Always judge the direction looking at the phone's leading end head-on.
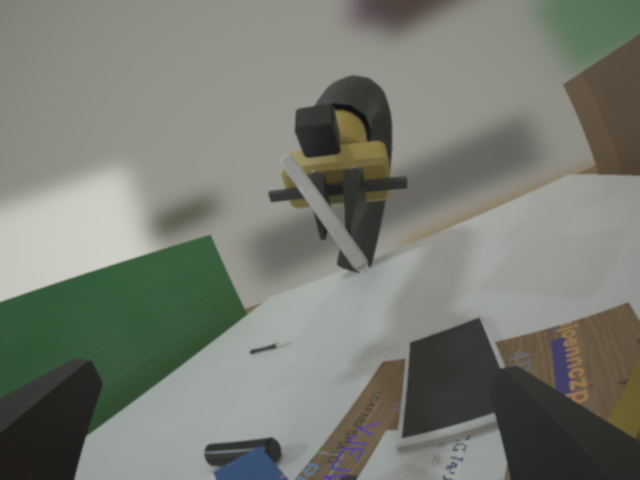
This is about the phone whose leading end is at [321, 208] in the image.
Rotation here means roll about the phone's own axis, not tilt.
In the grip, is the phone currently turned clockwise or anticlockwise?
anticlockwise
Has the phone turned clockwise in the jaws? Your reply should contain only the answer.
no
